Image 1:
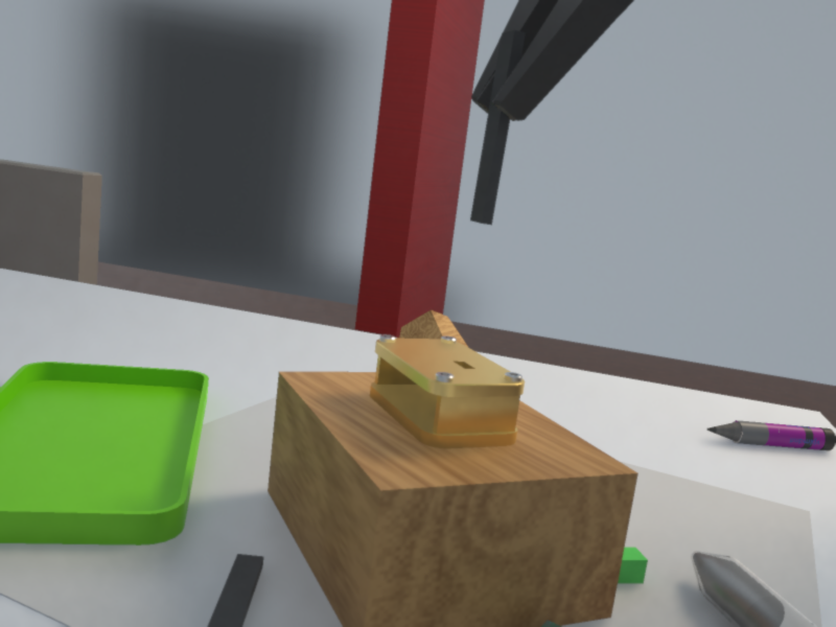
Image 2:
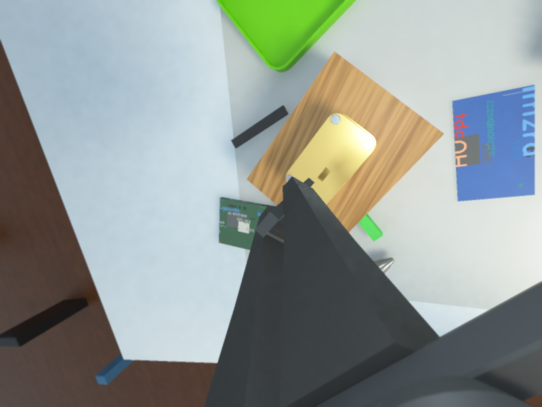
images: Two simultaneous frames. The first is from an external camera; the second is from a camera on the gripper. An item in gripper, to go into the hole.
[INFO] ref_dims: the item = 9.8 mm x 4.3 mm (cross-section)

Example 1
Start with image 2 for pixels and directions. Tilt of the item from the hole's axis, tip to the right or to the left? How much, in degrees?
1.6° left

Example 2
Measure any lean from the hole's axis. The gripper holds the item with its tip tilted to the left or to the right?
The tip is tilted to the left.

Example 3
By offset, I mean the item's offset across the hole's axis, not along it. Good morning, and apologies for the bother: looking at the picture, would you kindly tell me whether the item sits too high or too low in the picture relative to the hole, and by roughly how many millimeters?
Too high, by 1.3 mm

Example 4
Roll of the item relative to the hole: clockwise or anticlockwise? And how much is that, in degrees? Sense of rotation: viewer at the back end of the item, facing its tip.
2.1° clockwise

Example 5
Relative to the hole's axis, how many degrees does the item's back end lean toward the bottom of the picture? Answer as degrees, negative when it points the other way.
1.3
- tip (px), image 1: (480, 222)
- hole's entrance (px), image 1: (464, 365)
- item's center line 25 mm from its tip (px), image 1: (492, 154)
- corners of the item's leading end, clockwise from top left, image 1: (469, 220), (480, 222), (491, 225), (481, 223)
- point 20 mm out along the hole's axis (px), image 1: (471, 314)
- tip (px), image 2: (306, 186)
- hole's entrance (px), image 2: (323, 174)
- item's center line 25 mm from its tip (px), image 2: (295, 196)
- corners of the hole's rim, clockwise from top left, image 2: (325, 167), (330, 171), (322, 181), (317, 177)
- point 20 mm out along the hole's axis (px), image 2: (318, 178)
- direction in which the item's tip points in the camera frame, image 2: [0.33, -0.27, 0.91]
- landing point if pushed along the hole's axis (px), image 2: (324, 172)
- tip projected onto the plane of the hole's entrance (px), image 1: (461, 364)
